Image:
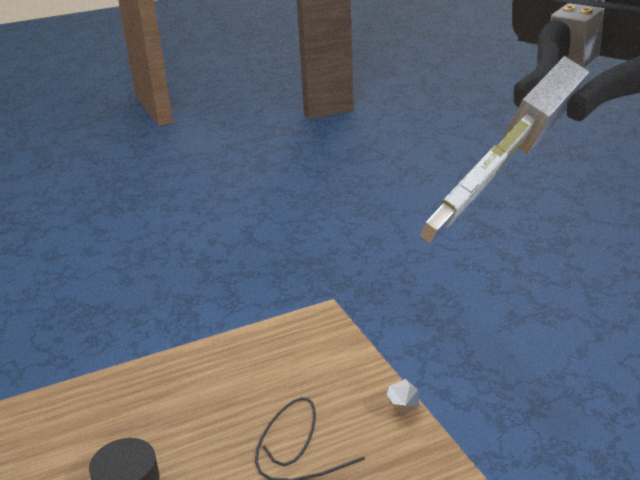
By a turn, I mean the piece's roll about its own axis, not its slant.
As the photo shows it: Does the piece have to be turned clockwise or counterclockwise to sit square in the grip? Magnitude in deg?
25° counterclockwise
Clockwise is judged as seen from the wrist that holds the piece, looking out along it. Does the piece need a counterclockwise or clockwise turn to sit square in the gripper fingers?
clockwise
